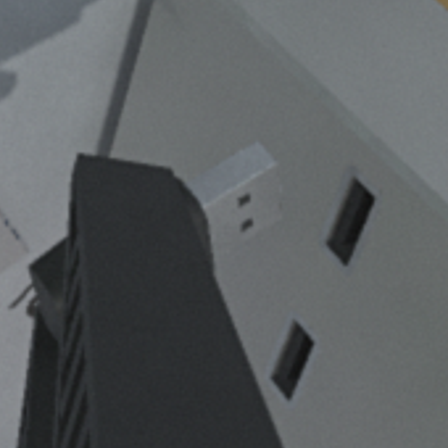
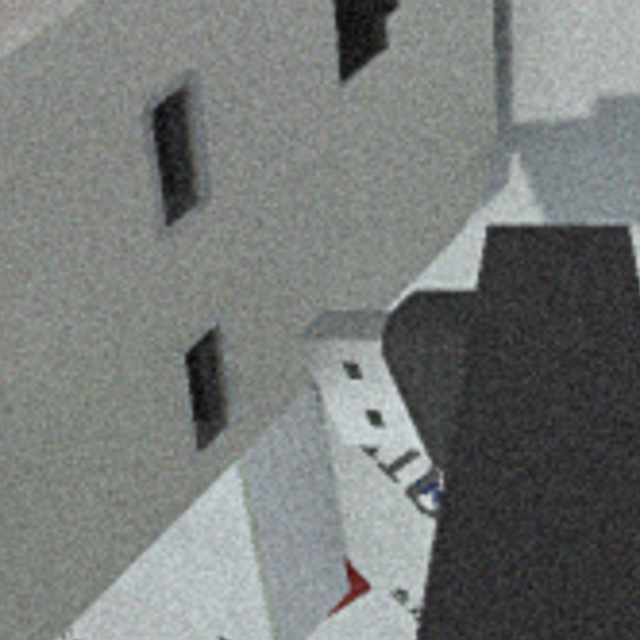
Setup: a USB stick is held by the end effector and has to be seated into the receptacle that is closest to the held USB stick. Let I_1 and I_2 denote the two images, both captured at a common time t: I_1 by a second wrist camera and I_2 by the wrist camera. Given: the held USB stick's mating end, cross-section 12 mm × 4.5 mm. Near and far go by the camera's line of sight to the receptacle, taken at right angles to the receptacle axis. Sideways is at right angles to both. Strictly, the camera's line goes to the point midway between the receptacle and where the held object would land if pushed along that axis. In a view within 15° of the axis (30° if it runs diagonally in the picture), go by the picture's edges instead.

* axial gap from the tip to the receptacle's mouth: 7.5 mm
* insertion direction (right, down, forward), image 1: [0.83, -0.11, 0.55]
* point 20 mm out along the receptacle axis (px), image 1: (229,258)
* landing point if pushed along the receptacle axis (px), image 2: (268,348)
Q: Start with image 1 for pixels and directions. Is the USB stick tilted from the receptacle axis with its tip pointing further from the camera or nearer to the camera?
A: nearer
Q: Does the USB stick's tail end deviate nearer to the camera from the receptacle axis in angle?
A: no
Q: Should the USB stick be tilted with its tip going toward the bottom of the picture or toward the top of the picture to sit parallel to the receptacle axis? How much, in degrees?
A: down, 14°
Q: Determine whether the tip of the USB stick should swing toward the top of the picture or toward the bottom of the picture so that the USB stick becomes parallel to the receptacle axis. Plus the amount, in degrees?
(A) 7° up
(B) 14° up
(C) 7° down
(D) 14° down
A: D
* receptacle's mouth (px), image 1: (349,221)
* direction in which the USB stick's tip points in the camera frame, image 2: [-0.79, 0.11, 0.61]
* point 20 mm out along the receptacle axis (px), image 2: (391,473)
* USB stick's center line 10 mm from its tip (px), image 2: (414,380)
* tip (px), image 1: (271,179)
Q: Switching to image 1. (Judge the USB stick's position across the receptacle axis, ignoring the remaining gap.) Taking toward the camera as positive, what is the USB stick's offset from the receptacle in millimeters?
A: -3.7 mm
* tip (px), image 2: (333,377)
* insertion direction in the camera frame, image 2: [-0.86, -0.25, 0.44]
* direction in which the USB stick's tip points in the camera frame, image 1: [0.85, -0.44, 0.30]
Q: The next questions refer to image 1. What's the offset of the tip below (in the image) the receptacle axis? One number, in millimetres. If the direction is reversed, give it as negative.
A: -7.8
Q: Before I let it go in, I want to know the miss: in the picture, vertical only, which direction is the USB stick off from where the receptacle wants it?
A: Up
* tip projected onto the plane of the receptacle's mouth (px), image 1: (313,167)
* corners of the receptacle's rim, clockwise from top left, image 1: (352,173), (376,197), (347,268), (324,243)
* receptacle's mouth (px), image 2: (208,388)
